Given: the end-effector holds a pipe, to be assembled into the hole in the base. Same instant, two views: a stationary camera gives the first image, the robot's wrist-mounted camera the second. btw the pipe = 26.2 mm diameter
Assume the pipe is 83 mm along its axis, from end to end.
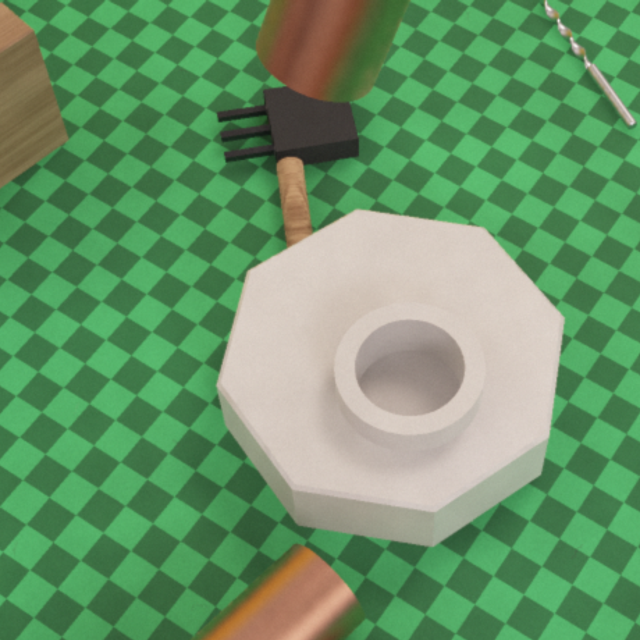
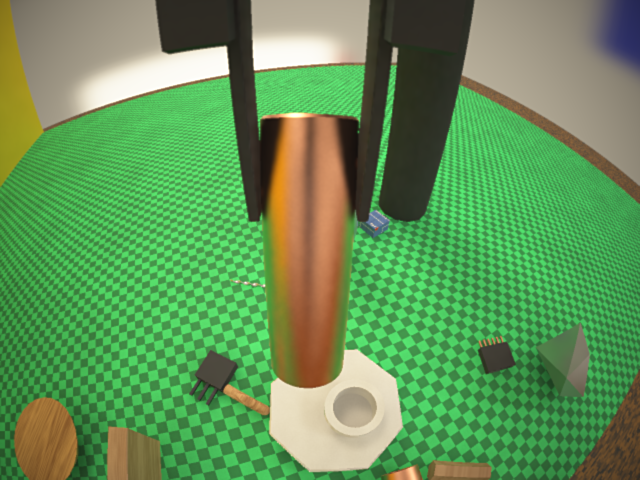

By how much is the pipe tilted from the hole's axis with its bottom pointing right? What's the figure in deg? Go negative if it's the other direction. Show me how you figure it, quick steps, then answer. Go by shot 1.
Bottom at (316, 61)
10 mm back along its center line: (331, 22)
If it were straight, that would be at (313, 27)
The difference has a component of 17.2 px right
At about 4.9 px/mm, that's 17.2 / 4.9 = 3.5 mm
Its back end leans asin(3.5 / 10) = 20° that way, so its bottom points left
Answer: -20

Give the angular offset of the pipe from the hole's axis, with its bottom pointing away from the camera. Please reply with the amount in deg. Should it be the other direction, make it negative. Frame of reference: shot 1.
-13

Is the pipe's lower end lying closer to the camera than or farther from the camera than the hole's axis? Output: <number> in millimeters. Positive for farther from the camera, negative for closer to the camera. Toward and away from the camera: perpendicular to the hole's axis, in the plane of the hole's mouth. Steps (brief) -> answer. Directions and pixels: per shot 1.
Shot 1: bottom at (316, 61), hole at (409, 366)
Shot 2: bottom at (307, 362), hole at (355, 406)
Let g be the gap along the axis, d the offset away from shot 1's camera, and s the offset to the right in shot 1
s ≈ -19.7 mm
In shot 1 it looks 63.8 mm out along the axis: 0.49 g + 0.87 d + 0.05 s = 63.8
In shot 2 it looks -23.1 mm across the axis (right is positive): -1.0 d + 0.02 s = -23.1
Solving: g = 91.9 mm, d = 22.7 mm
Answer: 22.7

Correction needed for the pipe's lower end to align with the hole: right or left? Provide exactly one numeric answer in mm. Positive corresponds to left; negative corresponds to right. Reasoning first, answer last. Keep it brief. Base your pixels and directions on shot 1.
Bottom at (316, 61), hole at (409, 366)
Gap along the axis ≈ 92.2 mm
Pushed straight in, it lands at (332, 294)
Its miss has a component of 75.3 px left
Scale that way ≈ 3.81 px/mm
Offset = 75.3 / 3.81 = 19.8 mm
Answer: -19.8

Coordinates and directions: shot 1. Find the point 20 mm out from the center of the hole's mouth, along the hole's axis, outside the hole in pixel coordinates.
(410, 327)

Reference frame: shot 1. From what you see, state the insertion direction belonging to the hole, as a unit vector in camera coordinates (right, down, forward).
[-0.02, 0.51, 0.86]

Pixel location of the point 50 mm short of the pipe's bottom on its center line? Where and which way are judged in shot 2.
(308, 232)

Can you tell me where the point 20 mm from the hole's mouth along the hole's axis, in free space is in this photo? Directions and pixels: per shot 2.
(359, 399)

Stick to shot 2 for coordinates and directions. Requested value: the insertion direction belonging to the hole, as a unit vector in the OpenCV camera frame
[-0.02, 0.72, 0.70]

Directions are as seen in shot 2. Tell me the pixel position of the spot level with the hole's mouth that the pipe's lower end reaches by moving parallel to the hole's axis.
(308, 414)
